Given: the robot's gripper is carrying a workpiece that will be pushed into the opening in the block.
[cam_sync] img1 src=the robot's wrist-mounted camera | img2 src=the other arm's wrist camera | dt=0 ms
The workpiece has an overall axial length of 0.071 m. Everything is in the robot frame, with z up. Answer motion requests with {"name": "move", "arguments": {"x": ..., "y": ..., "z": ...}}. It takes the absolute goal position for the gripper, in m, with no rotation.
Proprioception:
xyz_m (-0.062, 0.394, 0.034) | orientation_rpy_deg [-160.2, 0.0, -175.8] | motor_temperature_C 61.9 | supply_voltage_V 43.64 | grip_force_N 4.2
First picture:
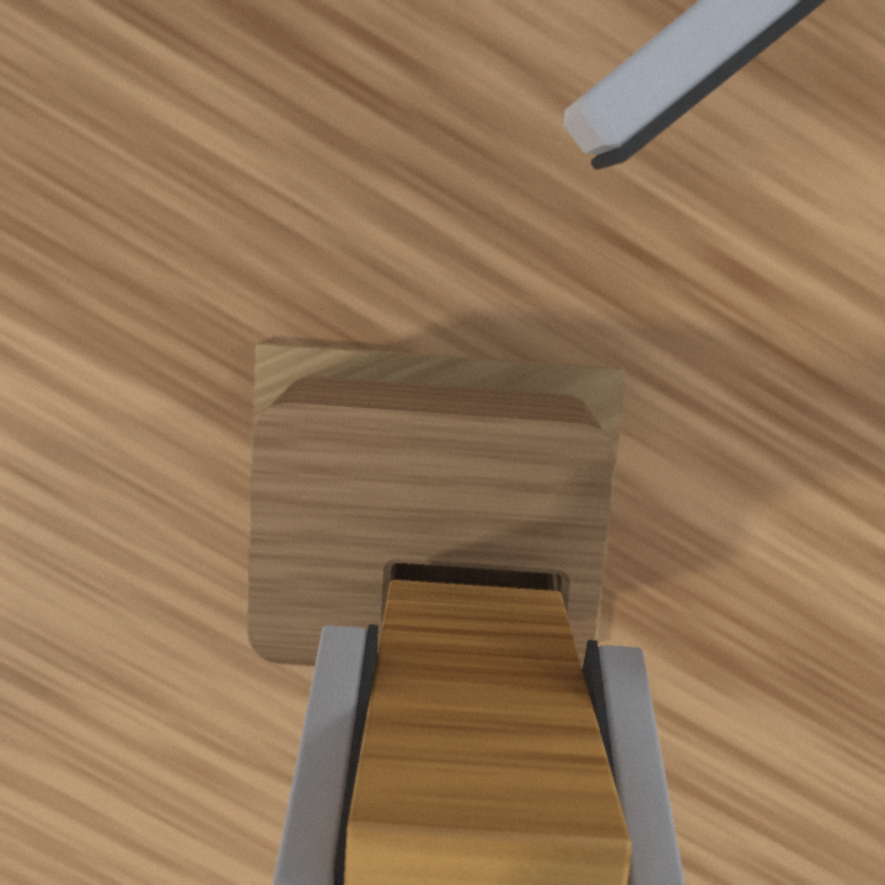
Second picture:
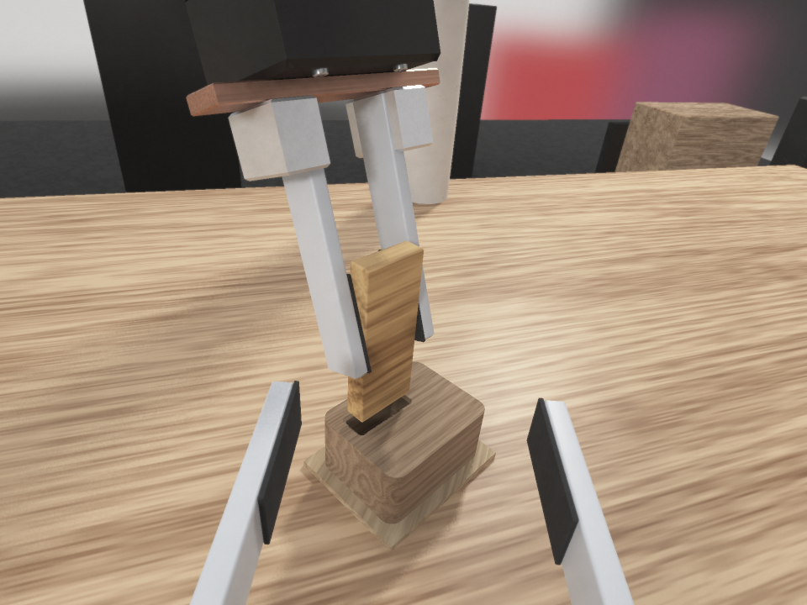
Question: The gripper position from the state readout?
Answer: (-0.062, 0.394, 0.034)
